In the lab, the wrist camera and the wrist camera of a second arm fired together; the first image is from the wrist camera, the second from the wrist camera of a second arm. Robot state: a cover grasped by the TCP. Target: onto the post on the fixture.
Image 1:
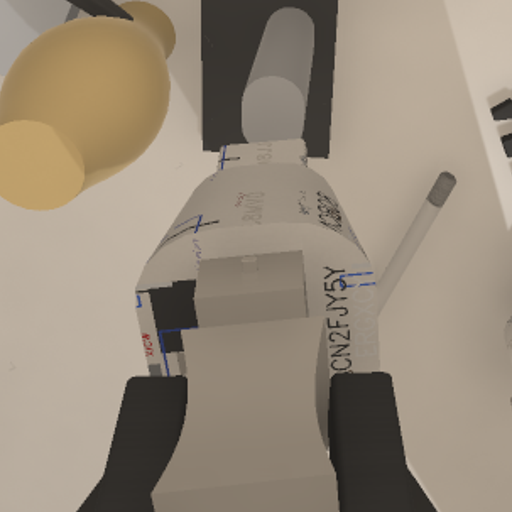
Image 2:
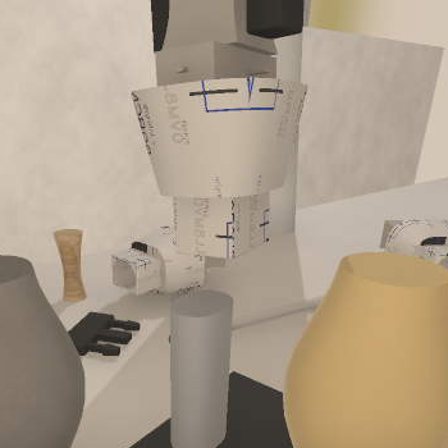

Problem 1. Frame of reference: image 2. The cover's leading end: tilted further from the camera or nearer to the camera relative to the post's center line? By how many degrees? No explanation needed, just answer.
Nearer, 4 degrees

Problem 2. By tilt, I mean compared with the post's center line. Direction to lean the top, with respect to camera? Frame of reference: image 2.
Toward the camera.

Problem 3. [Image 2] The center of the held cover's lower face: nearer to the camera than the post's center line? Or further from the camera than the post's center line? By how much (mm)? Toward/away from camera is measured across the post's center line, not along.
Further, 10 mm

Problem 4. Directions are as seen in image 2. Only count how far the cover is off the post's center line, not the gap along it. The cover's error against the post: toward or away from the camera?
Away

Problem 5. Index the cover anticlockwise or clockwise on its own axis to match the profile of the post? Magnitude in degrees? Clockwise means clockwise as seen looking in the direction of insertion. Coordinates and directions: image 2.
Clockwise, 7 degrees

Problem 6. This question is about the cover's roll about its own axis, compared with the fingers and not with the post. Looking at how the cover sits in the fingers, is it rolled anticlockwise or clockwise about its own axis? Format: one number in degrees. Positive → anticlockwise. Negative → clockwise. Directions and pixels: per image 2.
7

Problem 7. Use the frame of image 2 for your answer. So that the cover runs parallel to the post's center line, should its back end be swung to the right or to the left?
Right

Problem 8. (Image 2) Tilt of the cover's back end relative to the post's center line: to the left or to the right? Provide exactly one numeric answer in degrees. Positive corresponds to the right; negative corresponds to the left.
-3
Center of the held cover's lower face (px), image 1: (267, 188)
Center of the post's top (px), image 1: (272, 115)
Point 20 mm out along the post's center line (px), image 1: (264, 153)
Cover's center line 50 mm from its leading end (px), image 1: (261, 346)
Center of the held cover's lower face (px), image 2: (223, 246)
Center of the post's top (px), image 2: (202, 302)
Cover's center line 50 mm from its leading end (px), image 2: (221, 83)
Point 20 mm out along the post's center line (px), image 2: (203, 245)
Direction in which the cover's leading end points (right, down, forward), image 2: [0.05, 0.93, 0.35]
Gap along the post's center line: 17 mm
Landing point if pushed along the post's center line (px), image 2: (221, 291)
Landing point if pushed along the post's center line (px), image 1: (274, 154)

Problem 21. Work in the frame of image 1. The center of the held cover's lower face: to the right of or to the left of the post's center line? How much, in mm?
Right, 3 mm

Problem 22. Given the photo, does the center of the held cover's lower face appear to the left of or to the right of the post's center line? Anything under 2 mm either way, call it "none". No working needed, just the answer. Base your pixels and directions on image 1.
Right
